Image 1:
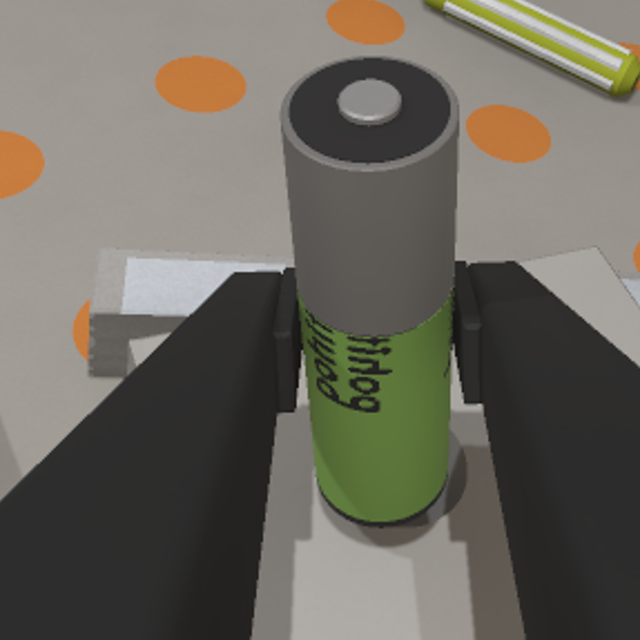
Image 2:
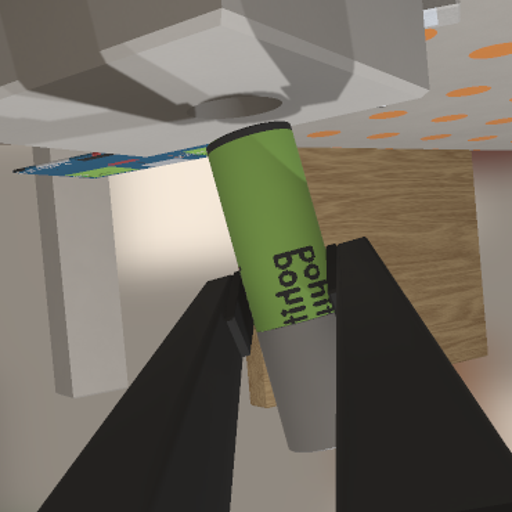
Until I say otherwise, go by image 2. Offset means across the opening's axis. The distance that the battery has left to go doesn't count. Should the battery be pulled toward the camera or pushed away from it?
pushed

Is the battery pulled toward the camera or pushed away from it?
pulled

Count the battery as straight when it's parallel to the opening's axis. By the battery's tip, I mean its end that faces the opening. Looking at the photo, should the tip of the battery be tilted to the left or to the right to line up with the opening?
To the right.

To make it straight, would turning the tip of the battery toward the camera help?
Yes

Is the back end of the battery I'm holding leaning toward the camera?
Yes.

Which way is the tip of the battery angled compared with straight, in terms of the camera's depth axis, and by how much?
Away from the camera, 3°

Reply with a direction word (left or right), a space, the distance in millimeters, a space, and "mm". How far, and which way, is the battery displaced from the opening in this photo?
right 2.3 mm
